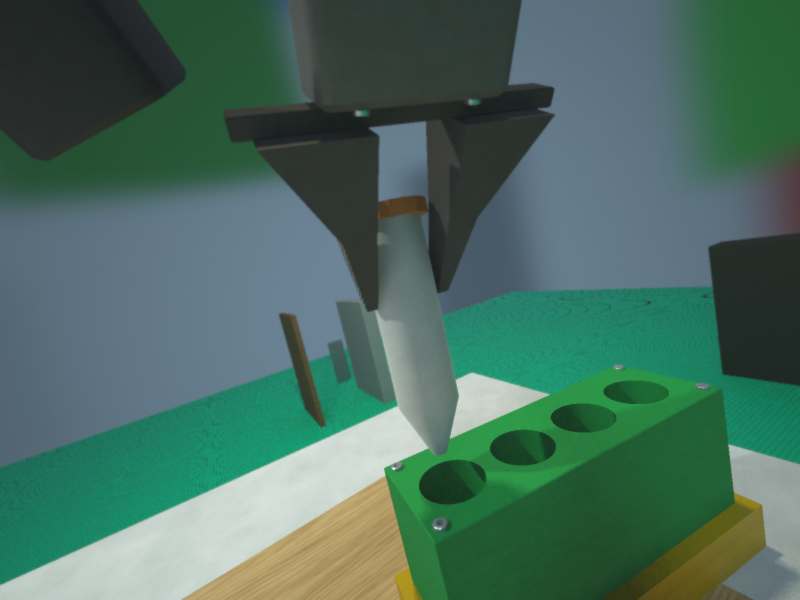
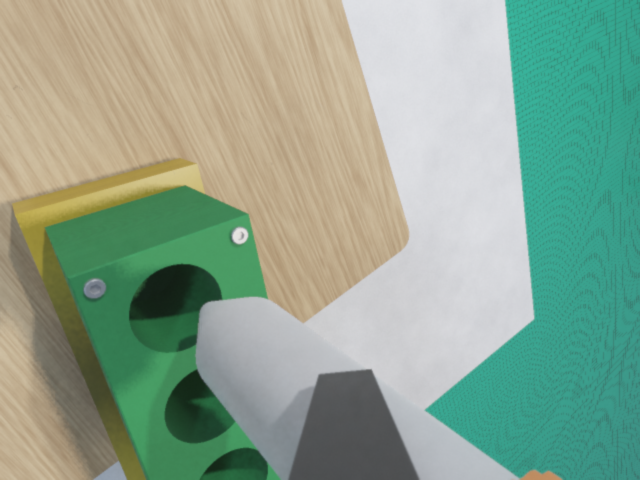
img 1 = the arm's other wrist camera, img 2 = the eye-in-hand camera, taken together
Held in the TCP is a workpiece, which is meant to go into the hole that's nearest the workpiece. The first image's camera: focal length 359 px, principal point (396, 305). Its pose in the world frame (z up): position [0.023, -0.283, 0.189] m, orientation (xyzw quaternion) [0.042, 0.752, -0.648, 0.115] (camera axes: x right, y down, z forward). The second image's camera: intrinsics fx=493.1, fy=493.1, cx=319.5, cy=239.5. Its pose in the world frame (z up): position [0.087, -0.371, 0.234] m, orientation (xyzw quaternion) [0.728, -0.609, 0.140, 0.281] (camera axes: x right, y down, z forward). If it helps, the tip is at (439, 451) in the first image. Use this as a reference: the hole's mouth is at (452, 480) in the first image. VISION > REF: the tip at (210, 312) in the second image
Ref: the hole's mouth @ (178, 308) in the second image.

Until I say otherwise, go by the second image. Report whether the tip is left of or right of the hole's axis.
right
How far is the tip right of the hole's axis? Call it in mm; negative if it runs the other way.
6.7
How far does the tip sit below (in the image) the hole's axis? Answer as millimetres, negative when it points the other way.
-1.3
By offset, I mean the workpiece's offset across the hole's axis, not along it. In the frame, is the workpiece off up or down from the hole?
up
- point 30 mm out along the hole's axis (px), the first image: (437, 416)
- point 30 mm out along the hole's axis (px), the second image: (213, 347)
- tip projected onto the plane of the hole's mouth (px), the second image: (198, 300)
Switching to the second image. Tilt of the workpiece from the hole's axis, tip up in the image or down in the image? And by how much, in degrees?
0°
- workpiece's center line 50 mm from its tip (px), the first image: (416, 345)
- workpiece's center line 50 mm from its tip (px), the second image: (293, 391)
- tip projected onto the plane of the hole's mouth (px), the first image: (444, 472)
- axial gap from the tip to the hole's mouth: 10.7 mm
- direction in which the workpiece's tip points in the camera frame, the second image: [-0.55, -0.24, 0.80]
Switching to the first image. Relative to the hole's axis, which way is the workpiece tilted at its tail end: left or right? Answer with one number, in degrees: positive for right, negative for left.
0
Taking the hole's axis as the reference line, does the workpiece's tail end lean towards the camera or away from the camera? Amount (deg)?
away, 1°
